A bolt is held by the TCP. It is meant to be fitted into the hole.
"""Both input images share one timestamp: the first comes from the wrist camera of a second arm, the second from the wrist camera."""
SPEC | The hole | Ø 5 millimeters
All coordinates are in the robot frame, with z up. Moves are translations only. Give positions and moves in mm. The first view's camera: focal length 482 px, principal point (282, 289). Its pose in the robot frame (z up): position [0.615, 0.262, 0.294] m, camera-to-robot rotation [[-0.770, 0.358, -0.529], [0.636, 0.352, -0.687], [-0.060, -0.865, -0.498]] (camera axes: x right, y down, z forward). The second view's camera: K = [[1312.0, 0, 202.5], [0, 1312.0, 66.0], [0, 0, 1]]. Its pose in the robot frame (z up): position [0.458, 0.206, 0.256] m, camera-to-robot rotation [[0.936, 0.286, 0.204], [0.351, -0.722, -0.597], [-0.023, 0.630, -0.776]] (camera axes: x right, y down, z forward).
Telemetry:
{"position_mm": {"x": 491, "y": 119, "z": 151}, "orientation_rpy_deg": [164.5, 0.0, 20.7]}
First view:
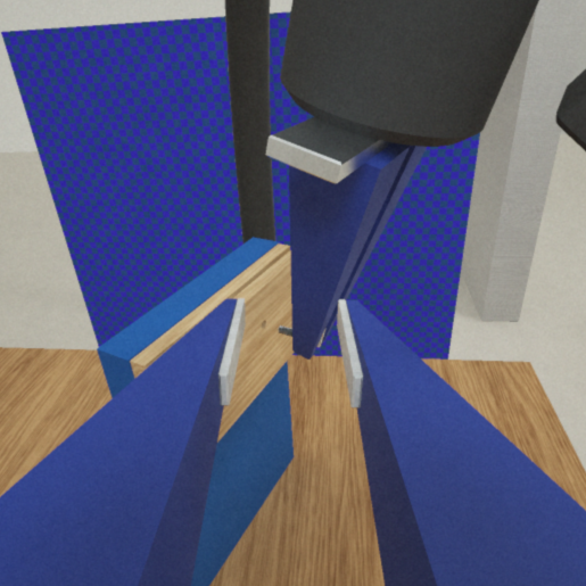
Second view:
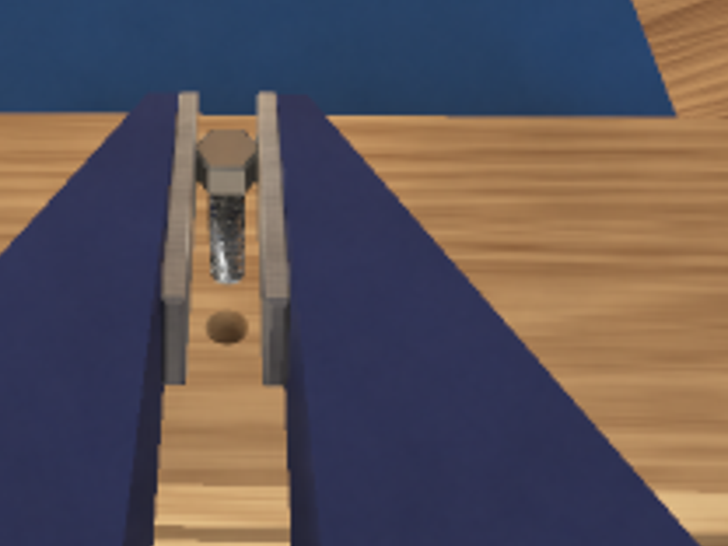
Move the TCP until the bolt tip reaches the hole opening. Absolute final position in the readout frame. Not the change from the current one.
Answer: {"x": 494, "y": 110, "z": 151}

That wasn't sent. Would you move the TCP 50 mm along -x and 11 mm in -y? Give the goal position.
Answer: {"x": 441, "y": 108, "z": 151}
